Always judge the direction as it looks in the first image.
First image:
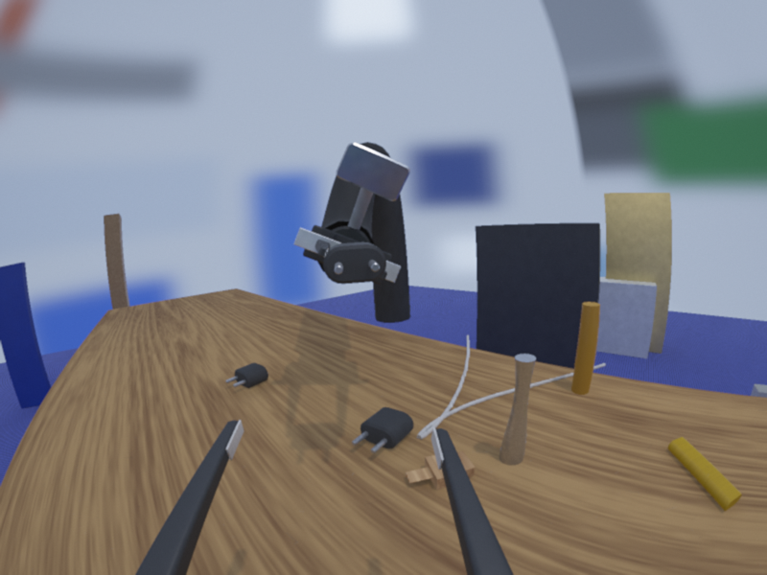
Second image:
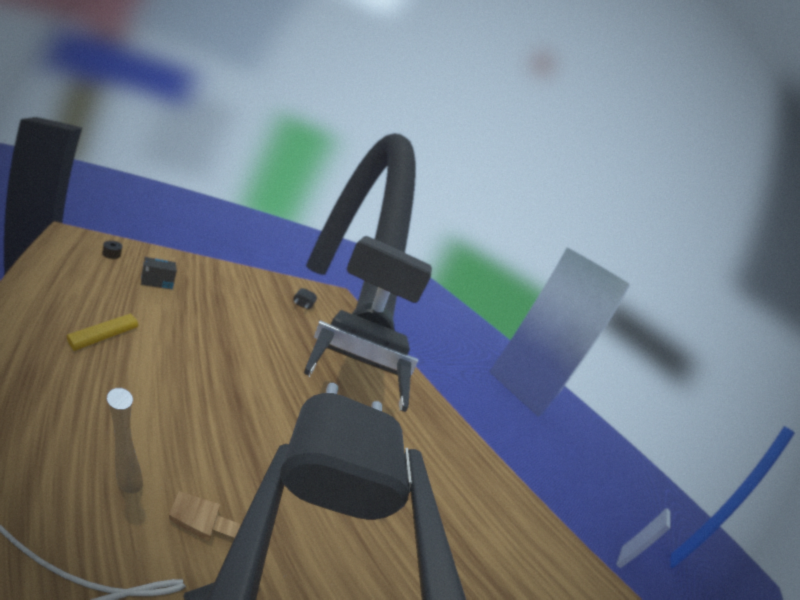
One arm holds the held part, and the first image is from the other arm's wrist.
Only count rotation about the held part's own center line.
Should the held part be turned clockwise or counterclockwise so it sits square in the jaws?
Clockwise
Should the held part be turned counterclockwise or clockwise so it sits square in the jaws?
Clockwise
